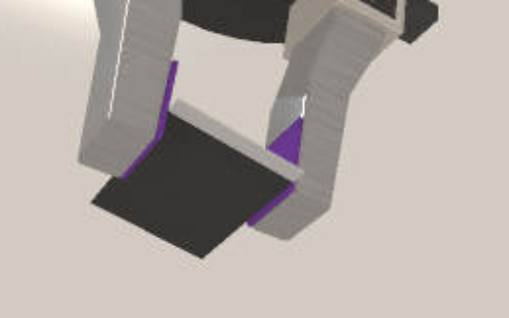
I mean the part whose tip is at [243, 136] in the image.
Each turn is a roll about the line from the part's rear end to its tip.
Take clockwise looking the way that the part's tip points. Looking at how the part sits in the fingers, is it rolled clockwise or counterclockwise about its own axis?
counterclockwise
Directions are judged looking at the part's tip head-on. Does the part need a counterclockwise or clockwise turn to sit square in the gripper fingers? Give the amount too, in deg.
counterclockwise, 8.6°
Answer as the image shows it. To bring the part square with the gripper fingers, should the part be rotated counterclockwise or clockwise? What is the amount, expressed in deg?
counterclockwise, 8.6°
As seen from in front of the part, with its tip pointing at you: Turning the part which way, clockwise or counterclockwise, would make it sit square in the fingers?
counterclockwise
